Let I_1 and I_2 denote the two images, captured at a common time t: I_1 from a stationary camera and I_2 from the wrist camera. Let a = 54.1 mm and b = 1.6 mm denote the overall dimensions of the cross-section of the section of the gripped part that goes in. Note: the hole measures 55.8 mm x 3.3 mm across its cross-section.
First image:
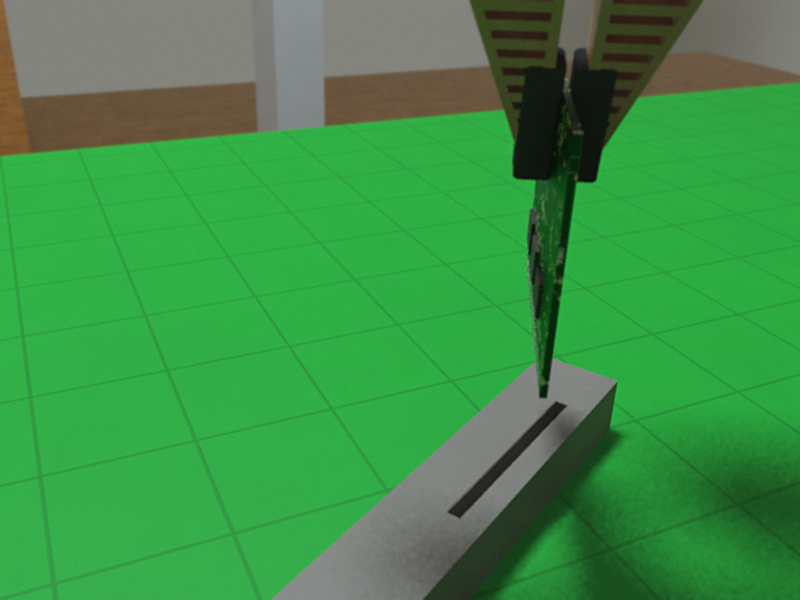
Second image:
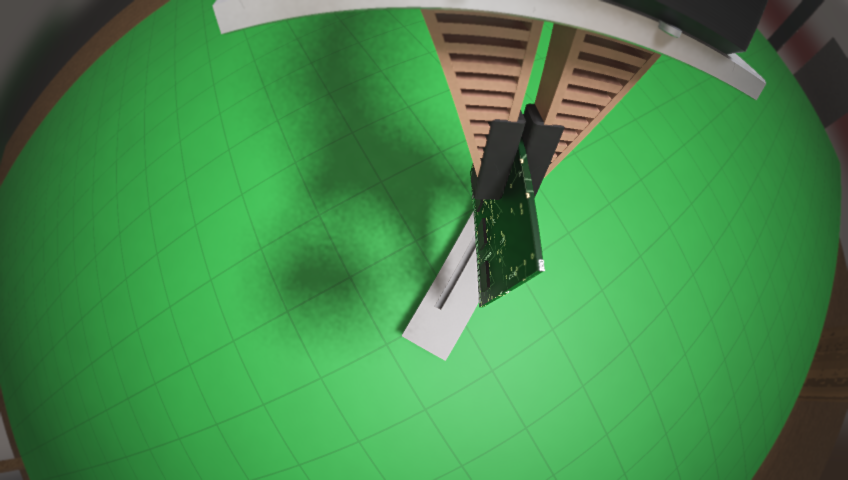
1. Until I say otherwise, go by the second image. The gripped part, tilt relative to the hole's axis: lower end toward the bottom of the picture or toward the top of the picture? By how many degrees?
4° down
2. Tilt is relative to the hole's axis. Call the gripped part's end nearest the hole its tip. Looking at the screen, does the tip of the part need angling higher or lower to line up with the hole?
Higher
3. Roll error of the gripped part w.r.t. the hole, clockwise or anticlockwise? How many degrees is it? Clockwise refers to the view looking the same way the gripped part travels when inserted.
30° anticlockwise
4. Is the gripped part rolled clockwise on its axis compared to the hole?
No
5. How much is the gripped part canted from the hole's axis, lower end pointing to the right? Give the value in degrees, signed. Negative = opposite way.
0
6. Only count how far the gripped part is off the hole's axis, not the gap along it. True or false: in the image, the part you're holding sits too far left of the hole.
True
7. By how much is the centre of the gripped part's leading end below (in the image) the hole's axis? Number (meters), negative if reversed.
-0.0013
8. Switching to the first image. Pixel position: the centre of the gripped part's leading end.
[535, 325]
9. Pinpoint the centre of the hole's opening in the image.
[513, 453]
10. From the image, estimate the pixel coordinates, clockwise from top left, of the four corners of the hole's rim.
[556, 400], [567, 404], [460, 517], [447, 511]
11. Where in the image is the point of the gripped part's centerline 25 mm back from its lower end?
[547, 225]
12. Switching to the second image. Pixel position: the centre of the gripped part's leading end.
[476, 234]
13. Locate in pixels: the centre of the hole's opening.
[466, 257]
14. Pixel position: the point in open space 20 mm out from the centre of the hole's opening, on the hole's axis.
[473, 248]
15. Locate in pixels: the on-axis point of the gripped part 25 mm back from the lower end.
[492, 206]
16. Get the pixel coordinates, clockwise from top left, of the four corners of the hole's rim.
[488, 209], [493, 212], [440, 309], [434, 306]
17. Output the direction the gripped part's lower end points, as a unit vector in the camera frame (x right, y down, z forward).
[0.00, 0.33, 0.94]
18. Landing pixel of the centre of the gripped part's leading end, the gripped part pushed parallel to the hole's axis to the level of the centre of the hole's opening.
[462, 255]
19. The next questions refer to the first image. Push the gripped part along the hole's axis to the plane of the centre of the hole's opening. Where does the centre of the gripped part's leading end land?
[520, 456]
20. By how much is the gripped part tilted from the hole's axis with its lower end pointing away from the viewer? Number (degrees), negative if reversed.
4
